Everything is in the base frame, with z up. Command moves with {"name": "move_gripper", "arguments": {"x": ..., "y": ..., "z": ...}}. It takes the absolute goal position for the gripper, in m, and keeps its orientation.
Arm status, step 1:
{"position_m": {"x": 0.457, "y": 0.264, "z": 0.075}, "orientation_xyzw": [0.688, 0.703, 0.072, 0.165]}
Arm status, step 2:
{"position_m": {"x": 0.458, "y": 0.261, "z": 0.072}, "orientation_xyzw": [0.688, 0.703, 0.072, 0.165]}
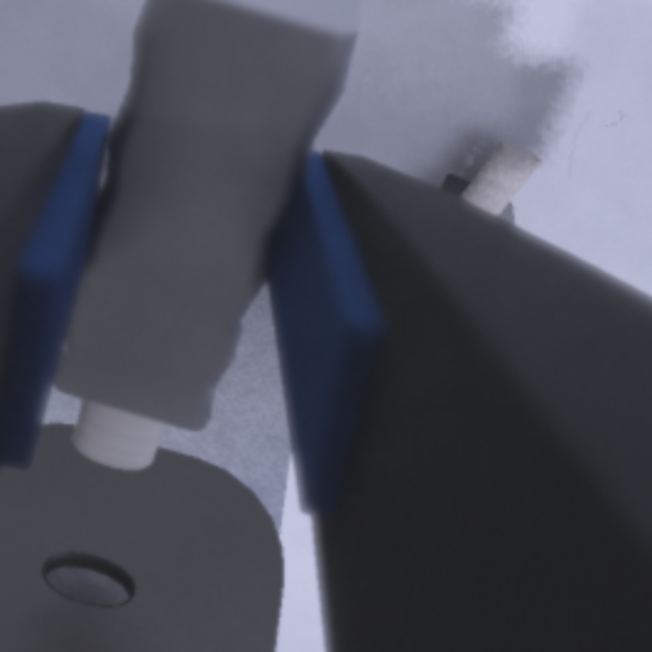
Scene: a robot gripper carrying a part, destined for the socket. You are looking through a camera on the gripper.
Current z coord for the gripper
0.072 m
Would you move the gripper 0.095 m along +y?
{"name": "move_gripper", "arguments": {"x": 0.458, "y": 0.356, "z": 0.072}}
